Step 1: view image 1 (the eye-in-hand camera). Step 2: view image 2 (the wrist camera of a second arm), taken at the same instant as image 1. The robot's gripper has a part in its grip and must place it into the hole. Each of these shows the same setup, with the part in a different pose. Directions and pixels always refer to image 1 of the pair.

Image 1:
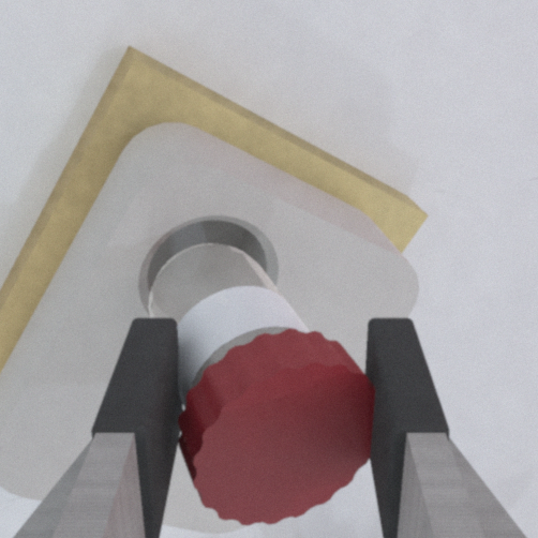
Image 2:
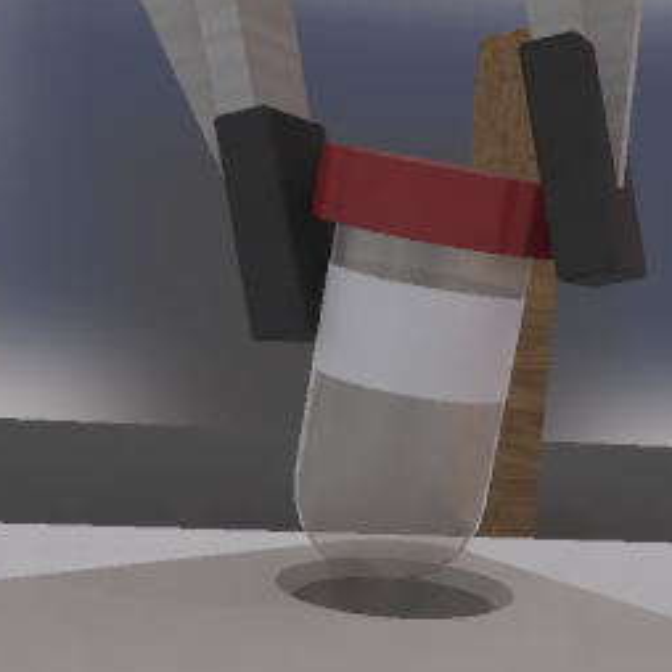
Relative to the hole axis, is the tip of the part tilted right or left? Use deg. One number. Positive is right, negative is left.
-6
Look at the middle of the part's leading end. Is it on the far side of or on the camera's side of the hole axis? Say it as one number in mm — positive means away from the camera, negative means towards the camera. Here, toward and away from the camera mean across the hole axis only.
-2.3
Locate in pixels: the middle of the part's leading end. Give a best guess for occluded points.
[195, 275]
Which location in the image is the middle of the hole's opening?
[210, 279]
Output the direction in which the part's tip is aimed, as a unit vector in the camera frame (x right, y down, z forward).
[-0.37, -0.43, 0.82]

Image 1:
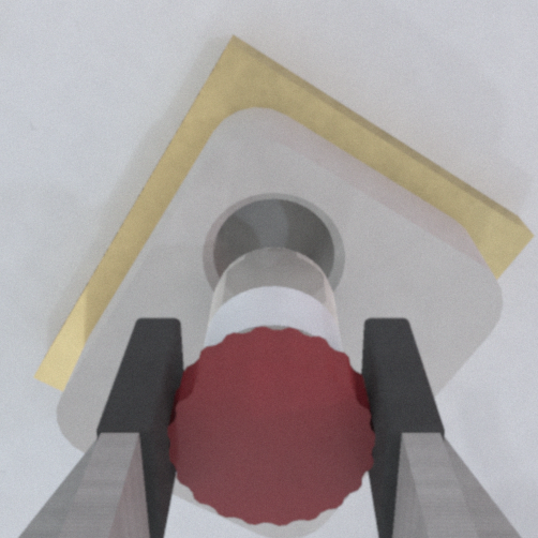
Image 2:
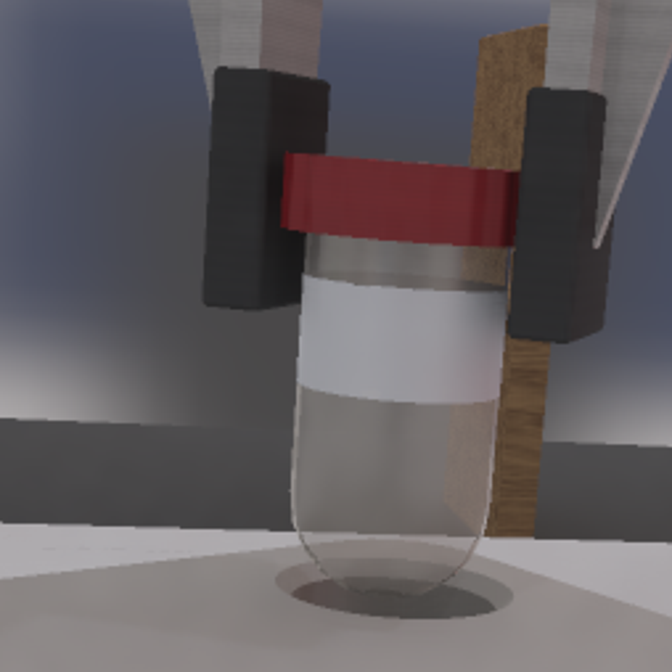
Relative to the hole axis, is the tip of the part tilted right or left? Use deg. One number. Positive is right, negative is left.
0
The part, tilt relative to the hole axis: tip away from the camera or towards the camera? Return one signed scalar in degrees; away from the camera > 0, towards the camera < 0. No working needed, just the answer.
0
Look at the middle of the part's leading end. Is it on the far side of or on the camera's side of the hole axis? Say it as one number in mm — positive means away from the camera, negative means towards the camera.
4.7
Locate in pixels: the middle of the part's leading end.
[274, 280]
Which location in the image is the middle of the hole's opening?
[273, 259]
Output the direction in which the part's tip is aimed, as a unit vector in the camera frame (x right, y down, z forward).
[0.00, -0.40, 0.92]

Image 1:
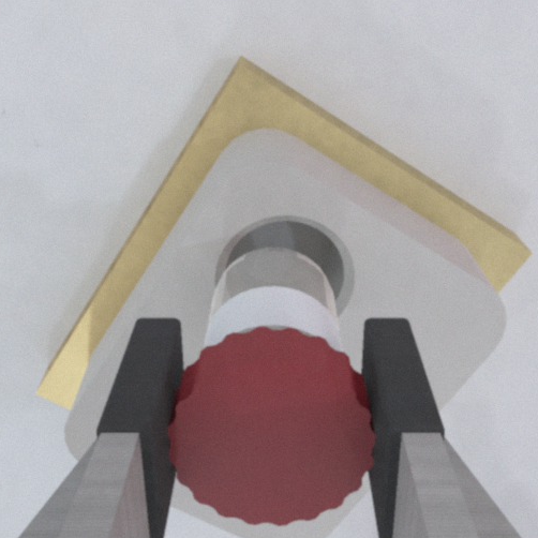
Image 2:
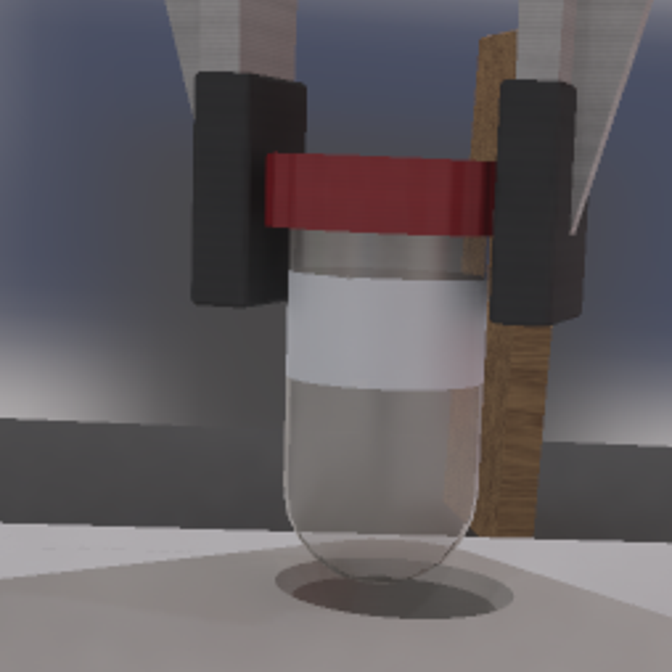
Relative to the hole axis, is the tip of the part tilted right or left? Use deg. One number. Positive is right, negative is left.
2
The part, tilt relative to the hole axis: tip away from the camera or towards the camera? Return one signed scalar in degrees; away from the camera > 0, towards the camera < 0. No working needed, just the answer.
0
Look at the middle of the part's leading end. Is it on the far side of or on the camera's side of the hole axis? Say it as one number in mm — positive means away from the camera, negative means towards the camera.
-0.4
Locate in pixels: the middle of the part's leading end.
[274, 280]
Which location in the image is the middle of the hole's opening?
[285, 280]
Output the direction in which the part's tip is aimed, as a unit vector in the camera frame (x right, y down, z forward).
[0.00, -0.40, 0.92]
